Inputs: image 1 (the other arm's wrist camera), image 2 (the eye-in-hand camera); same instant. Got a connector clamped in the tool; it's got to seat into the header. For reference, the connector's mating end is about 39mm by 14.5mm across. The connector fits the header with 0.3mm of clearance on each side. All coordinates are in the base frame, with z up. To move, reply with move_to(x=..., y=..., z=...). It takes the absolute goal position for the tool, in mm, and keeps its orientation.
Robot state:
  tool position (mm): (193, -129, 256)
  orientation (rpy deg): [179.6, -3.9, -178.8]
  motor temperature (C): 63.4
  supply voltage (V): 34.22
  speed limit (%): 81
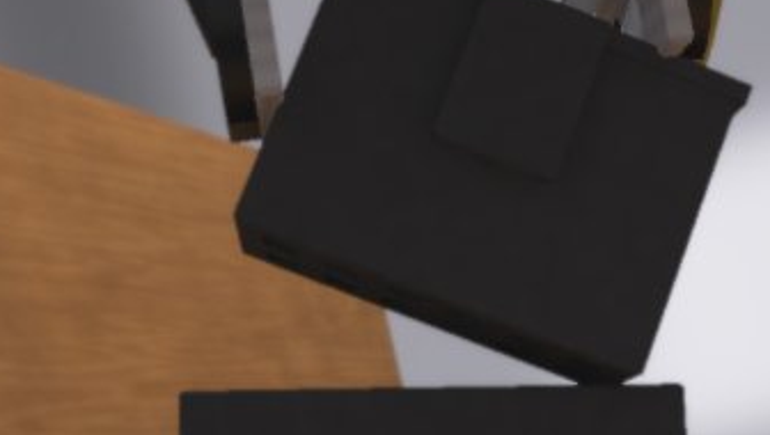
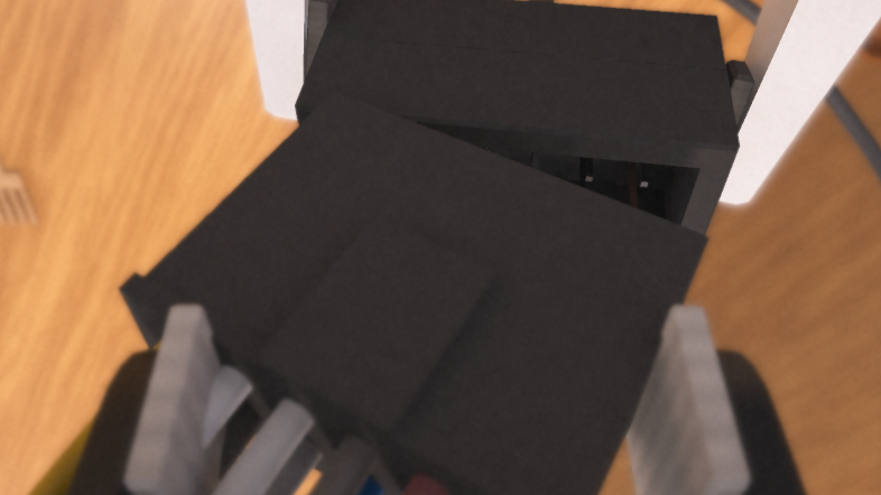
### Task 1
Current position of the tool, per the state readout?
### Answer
(193, -129, 256)
